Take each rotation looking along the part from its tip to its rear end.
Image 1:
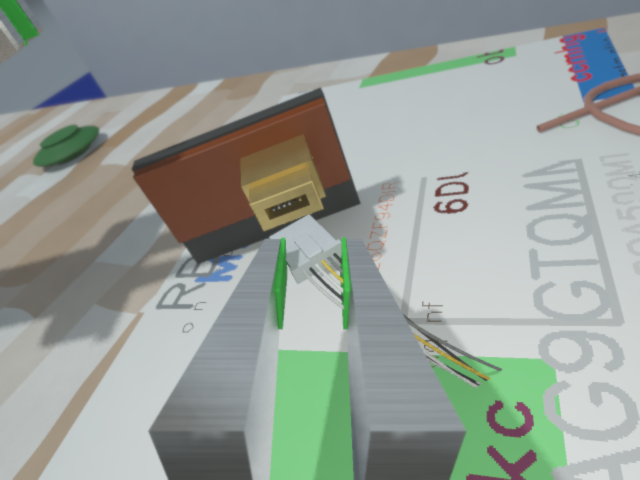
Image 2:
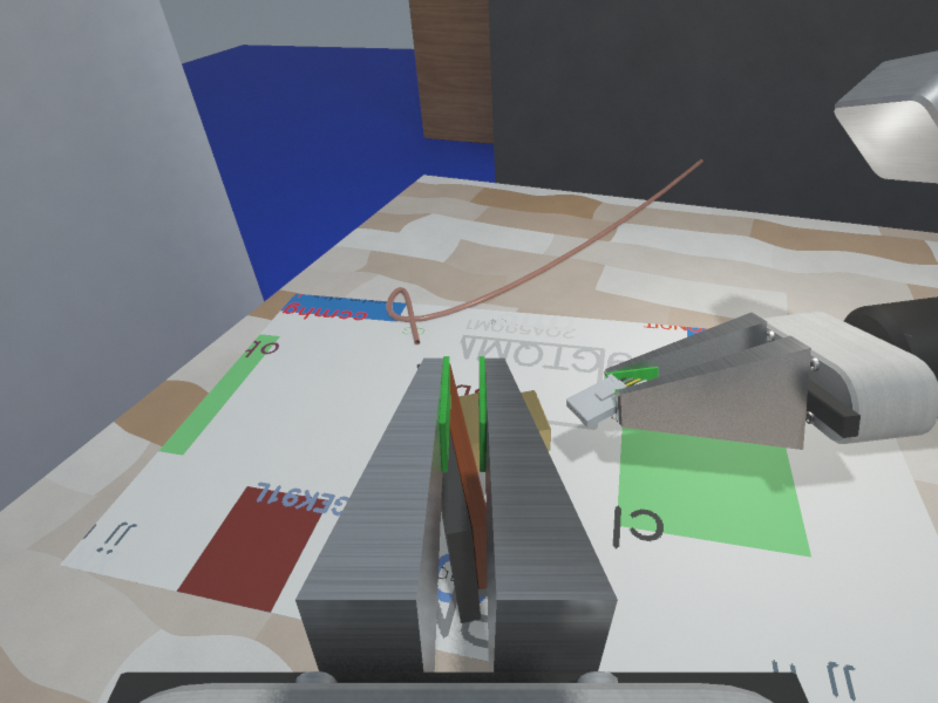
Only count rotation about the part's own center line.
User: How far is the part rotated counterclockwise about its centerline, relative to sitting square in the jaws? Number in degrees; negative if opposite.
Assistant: -22
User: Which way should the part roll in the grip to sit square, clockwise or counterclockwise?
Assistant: counterclockwise
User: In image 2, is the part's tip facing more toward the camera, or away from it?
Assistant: toward
